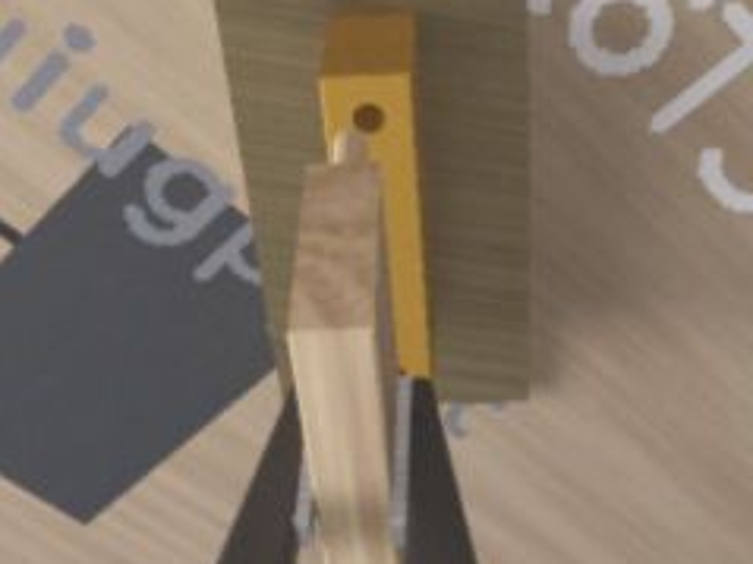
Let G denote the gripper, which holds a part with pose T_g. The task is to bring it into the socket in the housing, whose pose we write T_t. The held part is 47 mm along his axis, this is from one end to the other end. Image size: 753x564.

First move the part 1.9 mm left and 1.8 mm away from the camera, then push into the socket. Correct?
Not yet. That move goes the wrong way. Shift the part 1.9 mm right and 1.8 mm away from the camera. Then guide it straight in.

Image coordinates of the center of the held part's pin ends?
x=366, y=285

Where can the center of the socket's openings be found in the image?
x=382, y=257

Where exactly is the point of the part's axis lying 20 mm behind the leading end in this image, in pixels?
x=362, y=375

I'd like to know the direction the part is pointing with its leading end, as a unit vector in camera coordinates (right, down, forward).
[-0.02, -0.69, 0.73]

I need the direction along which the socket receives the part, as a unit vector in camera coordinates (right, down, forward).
[0.01, -0.69, 0.72]

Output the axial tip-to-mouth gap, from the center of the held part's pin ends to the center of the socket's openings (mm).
9.5

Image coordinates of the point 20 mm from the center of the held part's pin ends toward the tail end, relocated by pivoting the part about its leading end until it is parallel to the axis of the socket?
x=358, y=375

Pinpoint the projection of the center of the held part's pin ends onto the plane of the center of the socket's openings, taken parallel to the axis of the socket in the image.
x=370, y=246
